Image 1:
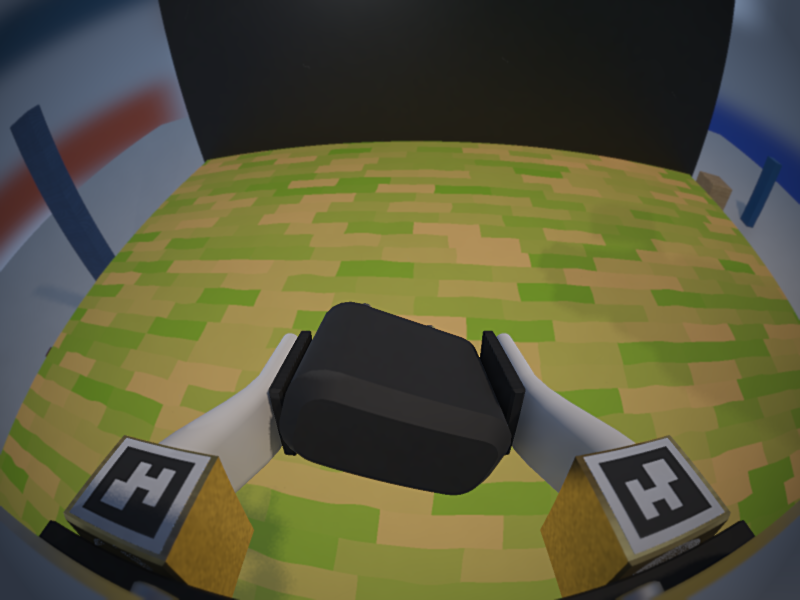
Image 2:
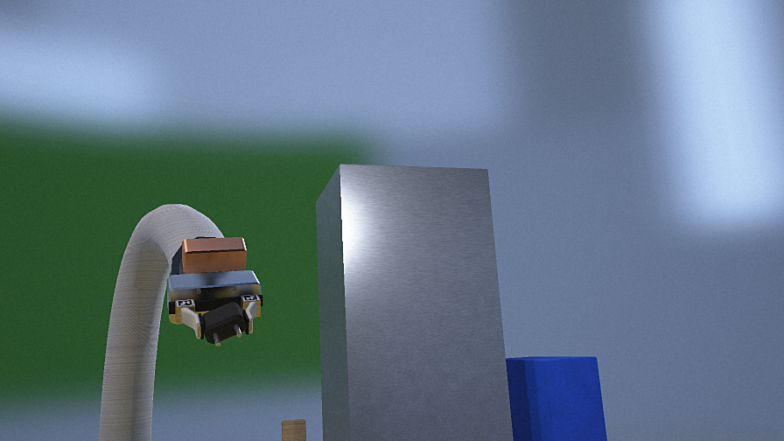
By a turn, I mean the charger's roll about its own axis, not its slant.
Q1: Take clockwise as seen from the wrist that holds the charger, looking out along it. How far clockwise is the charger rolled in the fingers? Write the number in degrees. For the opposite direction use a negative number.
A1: 20

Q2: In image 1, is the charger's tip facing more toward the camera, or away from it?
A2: Away

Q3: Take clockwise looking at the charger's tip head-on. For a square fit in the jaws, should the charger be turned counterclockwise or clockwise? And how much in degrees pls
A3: Clockwise, 20 degrees

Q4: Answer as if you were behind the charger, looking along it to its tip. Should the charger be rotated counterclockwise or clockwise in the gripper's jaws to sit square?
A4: Counterclockwise
